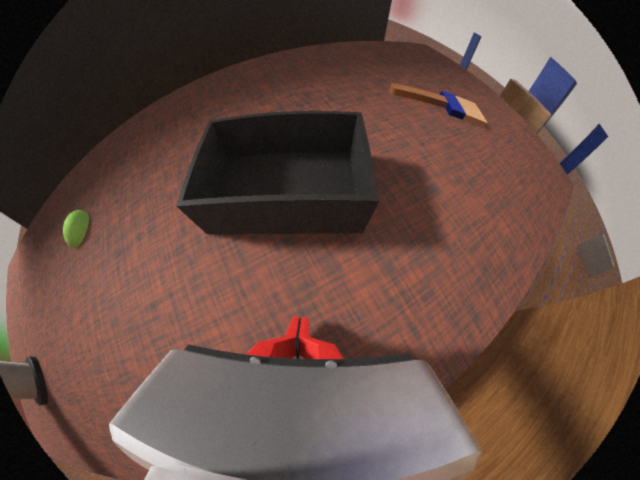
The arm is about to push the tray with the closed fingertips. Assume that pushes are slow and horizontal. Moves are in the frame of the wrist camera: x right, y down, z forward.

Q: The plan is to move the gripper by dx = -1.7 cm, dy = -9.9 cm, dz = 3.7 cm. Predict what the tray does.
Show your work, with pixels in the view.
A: The push goes from (300, 326) to (283, 188).
In the view, it goes mostly up.
The center of mass is at (281, 174). Projected to the push's height, it's at (282, 180).
The push's line passes through the center of mass.
Pushing up, through the center of mass, slides it with almost no turn.
Answer: It slides along with almost no turn.

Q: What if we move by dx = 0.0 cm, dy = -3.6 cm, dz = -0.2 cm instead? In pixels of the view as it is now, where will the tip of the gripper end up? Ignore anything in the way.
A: (299, 274)

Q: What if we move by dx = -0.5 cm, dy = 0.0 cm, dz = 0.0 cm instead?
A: (293, 326)

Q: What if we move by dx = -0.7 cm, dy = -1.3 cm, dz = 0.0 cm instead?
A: (289, 308)
